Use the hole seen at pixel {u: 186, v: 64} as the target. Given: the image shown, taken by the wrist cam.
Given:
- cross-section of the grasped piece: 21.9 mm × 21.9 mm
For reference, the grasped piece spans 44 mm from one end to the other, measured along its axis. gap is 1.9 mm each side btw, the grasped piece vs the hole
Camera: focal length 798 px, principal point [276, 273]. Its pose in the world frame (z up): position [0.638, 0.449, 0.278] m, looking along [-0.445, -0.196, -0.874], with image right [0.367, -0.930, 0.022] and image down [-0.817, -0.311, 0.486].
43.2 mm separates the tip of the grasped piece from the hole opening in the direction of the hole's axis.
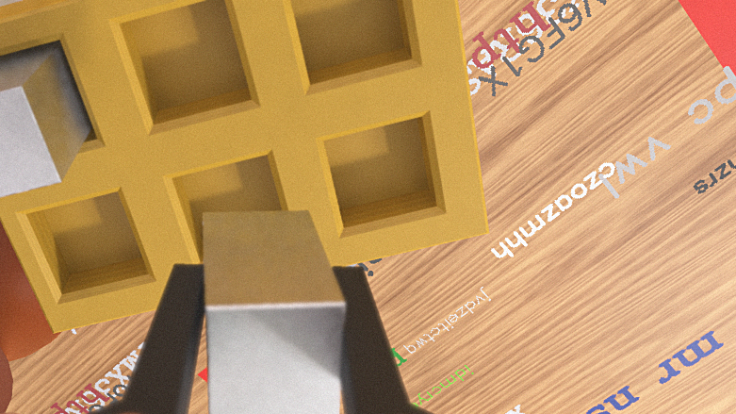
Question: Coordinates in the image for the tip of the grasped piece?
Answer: [255, 259]
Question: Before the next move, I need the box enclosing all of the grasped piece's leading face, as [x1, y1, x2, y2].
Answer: [202, 209, 308, 307]
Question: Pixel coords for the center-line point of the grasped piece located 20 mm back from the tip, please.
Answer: [263, 301]
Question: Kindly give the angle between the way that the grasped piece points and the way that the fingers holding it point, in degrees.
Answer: 5
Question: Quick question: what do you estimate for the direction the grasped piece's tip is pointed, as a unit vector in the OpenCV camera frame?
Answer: [-0.10, -0.41, 0.91]
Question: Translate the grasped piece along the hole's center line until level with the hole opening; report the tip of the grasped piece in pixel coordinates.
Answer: [255, 181]
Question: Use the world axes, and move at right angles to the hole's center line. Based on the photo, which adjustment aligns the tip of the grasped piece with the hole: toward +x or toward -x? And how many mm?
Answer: 22.2 mm +x
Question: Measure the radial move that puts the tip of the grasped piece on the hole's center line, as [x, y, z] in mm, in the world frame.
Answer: [22.2, 26.3, 0.0]
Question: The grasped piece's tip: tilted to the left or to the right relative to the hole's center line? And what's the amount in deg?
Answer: 4° left
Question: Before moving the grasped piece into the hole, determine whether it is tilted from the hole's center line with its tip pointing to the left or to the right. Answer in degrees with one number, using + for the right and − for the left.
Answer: -4
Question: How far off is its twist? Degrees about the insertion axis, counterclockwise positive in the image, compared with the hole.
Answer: -15
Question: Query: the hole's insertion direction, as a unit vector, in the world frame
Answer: [0.00, 0.00, -1.00]
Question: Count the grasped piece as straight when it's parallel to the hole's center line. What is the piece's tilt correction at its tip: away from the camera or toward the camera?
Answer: The tip needs 5° toward the camera.
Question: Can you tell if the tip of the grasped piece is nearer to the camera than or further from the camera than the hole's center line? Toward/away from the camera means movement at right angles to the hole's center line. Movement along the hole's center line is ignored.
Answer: Further
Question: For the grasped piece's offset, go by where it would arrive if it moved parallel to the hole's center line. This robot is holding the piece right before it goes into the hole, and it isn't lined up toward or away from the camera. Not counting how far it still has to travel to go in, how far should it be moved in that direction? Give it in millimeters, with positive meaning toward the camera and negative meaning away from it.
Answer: +27.7 mm
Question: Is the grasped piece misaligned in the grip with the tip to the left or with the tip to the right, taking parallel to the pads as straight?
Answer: Left
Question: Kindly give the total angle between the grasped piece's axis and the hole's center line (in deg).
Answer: 6
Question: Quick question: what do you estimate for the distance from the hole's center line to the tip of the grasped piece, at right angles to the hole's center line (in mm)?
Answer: 34.4
